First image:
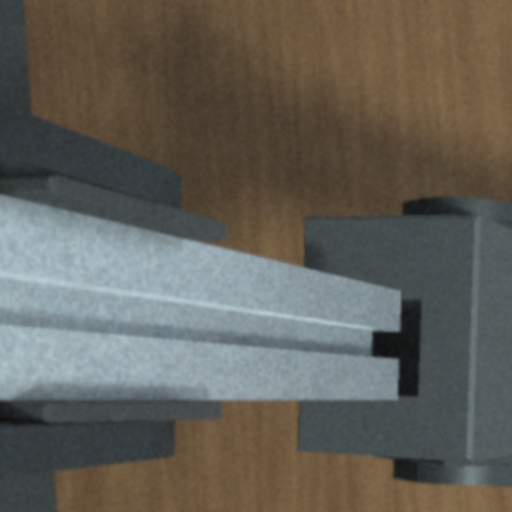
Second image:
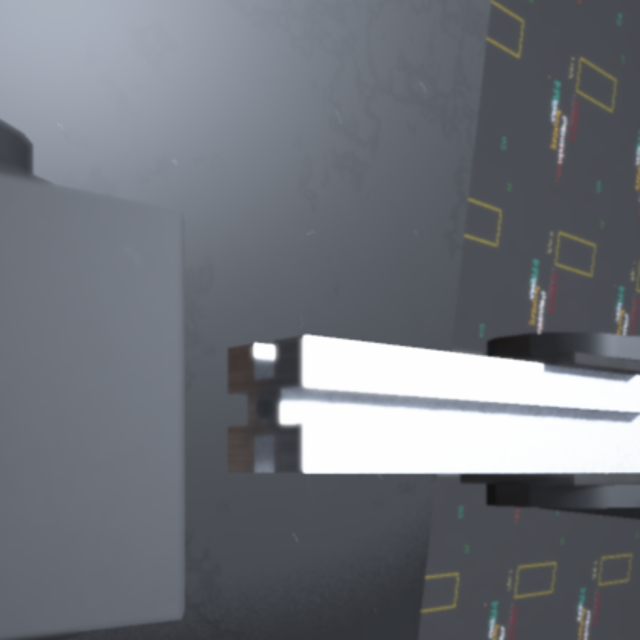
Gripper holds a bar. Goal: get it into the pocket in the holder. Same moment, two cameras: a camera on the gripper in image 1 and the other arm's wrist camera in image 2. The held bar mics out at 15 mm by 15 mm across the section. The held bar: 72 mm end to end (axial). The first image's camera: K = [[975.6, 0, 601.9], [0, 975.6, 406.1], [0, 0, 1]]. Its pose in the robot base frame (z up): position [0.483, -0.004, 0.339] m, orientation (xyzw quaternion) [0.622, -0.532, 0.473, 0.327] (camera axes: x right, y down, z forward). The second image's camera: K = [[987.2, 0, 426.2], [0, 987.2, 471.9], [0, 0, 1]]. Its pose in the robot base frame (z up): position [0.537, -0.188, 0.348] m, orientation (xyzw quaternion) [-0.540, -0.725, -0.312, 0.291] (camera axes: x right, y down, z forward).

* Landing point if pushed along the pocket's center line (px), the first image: (403, 349)

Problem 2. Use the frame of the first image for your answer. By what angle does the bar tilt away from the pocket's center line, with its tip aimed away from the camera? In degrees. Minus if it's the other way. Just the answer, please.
0
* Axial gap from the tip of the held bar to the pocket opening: 17.0 mm
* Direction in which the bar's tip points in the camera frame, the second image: [-0.72, 0.00, -0.70]
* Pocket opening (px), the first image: (375, 346)
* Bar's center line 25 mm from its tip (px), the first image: (242, 332)
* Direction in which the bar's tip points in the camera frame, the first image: [0.24, -0.01, 0.97]
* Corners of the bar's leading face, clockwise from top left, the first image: (303, 289), (400, 291), (397, 399), (300, 395)
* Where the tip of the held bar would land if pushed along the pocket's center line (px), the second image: (127, 399)
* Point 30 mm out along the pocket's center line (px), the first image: (265, 334)

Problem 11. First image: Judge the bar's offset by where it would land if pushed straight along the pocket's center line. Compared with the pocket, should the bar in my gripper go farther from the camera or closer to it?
It should go farther from the camera.
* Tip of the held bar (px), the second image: (264, 407)
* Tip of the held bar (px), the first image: (350, 344)
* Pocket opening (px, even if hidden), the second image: (104, 405)
